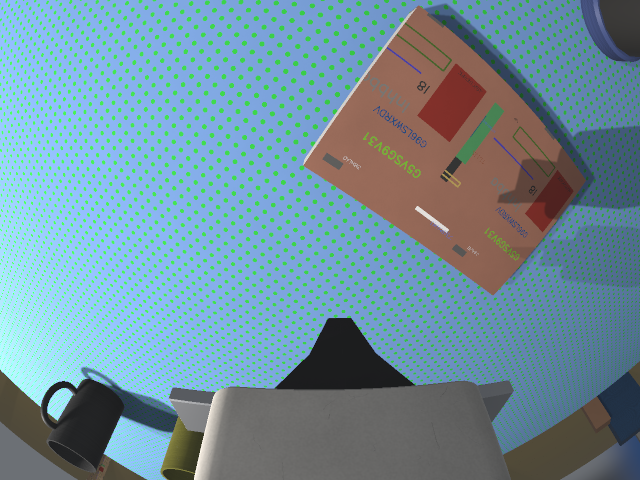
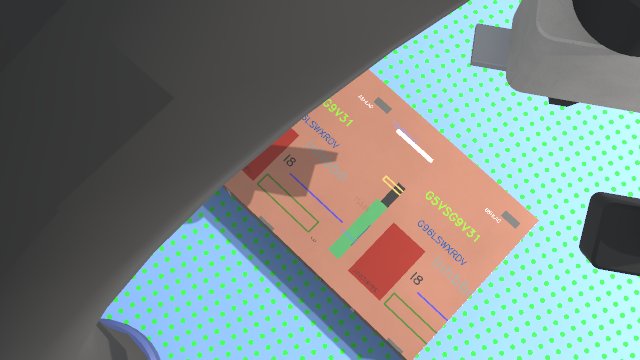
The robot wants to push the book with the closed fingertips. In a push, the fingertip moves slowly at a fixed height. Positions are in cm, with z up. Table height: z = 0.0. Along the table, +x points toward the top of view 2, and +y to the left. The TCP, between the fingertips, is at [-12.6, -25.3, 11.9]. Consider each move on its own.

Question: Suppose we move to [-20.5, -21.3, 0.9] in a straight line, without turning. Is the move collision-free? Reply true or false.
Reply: false

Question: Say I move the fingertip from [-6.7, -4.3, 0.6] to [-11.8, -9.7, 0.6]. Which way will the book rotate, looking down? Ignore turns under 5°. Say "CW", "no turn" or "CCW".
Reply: no turn

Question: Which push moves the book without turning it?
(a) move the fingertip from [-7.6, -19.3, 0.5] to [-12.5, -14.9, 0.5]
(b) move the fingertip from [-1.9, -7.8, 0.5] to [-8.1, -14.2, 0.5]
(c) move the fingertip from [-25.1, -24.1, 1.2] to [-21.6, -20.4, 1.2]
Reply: (c)

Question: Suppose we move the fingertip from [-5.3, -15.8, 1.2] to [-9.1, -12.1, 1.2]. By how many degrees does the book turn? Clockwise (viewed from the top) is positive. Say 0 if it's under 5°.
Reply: -15

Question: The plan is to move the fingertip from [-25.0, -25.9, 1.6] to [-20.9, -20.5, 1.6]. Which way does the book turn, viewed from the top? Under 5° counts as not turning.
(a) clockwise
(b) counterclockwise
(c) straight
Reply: c

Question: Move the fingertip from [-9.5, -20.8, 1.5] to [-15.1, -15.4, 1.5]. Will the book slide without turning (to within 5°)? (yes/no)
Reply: yes
